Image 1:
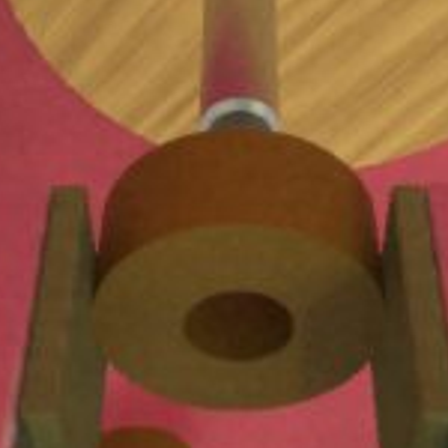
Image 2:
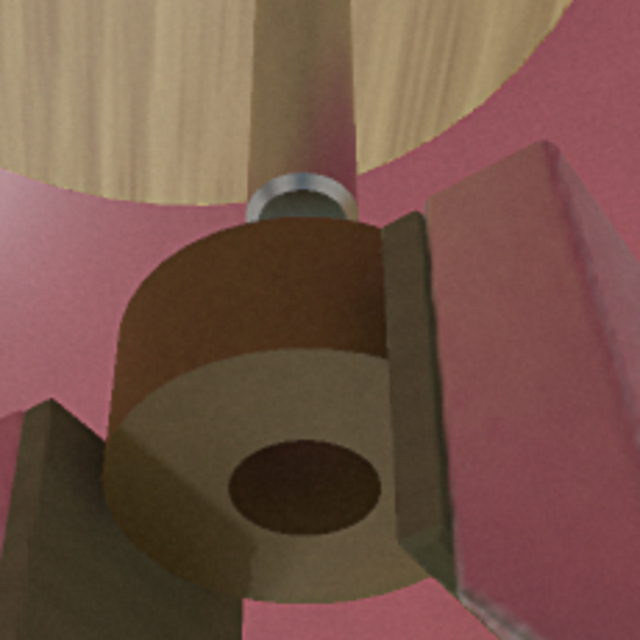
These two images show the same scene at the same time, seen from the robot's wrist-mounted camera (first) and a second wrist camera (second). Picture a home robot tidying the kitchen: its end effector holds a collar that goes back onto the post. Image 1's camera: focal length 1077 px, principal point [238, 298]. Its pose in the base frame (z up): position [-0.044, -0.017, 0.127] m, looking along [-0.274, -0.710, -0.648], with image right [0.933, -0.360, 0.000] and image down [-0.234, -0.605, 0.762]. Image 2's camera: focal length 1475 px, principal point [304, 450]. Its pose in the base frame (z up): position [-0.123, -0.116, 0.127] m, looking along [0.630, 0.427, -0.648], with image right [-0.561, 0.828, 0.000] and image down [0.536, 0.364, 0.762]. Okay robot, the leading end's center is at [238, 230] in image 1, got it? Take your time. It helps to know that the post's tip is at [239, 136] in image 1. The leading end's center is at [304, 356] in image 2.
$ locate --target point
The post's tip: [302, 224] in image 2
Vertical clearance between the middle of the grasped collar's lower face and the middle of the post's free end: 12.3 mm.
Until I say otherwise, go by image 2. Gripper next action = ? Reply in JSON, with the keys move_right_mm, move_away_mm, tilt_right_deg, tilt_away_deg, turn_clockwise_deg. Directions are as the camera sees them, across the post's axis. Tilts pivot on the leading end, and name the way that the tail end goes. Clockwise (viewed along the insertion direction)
{"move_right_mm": -0.2, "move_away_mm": -0.1, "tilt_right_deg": 0, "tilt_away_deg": 0, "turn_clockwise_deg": 0}
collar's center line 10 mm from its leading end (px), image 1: [238, 320]
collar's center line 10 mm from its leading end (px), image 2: [304, 480]
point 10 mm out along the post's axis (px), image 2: [302, 329]
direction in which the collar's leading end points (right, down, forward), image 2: [0.00, -0.76, 0.65]
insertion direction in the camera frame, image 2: [0.00, -0.76, 0.65]
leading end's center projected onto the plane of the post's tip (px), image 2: [304, 225]
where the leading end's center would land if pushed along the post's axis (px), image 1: [238, 134]
